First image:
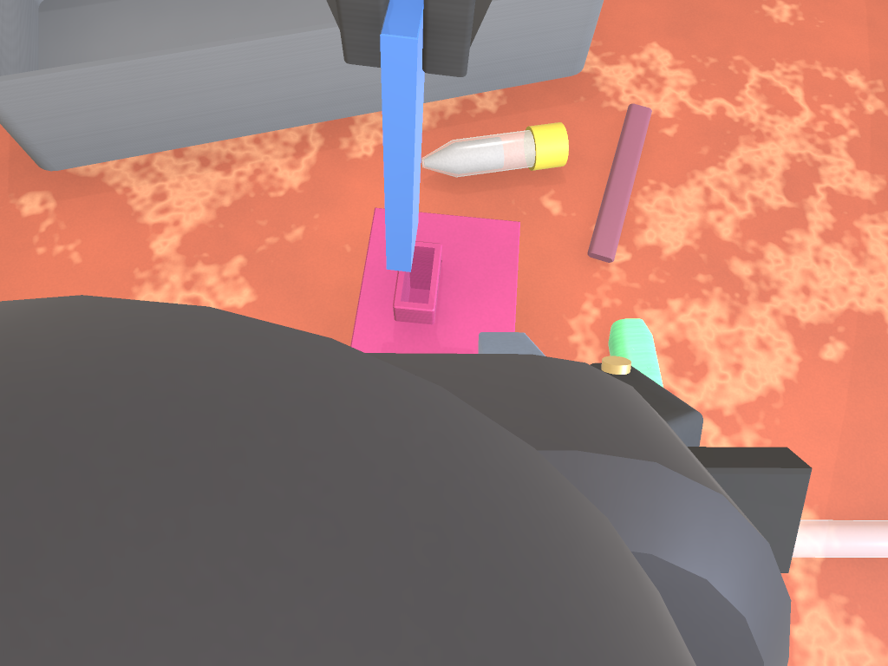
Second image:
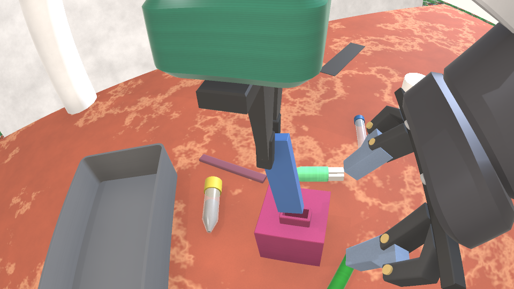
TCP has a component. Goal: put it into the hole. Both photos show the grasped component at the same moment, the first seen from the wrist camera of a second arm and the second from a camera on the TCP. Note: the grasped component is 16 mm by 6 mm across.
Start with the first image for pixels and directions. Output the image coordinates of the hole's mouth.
(418, 274)

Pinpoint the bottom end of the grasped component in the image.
(402, 246)

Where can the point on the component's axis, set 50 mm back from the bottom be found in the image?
(404, 69)

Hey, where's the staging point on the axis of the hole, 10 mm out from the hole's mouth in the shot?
(417, 254)

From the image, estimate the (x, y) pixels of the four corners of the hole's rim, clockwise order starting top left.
(408, 245), (434, 248), (428, 303), (400, 301)

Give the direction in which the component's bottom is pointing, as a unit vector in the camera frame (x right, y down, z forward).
[-0.07, 0.52, 0.85]

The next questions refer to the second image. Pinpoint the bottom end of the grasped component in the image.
(291, 209)

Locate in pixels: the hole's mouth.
(295, 212)

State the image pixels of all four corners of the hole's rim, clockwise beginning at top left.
(284, 206), (309, 209), (307, 218), (282, 215)

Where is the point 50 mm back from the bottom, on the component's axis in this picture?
(276, 153)

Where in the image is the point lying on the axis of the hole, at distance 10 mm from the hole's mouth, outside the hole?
(295, 204)

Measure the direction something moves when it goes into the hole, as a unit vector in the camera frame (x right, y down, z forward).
[0.13, 0.72, 0.68]

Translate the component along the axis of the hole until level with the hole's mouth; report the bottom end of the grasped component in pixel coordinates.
(291, 217)

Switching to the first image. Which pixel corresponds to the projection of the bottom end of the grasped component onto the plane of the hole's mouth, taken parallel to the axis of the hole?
(404, 265)

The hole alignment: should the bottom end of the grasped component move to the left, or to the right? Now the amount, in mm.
Right, 4 mm

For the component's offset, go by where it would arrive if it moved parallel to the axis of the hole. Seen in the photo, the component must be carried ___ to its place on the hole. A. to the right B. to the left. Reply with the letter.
A

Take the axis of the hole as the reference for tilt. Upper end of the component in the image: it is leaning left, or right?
right

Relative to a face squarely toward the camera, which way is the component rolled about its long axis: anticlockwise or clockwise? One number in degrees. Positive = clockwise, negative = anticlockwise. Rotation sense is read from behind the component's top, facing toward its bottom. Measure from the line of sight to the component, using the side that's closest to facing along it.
7

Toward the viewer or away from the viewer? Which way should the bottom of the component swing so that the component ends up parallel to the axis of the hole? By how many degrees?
Away, 7 deg

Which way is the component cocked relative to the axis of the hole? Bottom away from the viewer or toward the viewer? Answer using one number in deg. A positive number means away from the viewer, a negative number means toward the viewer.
-7

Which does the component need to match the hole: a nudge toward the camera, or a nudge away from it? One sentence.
It needs a nudge toward the camera.
